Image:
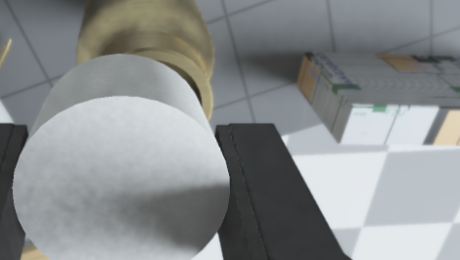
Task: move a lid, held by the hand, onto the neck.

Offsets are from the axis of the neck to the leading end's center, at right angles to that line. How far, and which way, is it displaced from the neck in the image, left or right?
6 mm left
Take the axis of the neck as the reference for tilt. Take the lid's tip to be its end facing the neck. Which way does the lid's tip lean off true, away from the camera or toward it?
Away
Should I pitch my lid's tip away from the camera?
No.
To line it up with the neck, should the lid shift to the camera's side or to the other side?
the other side
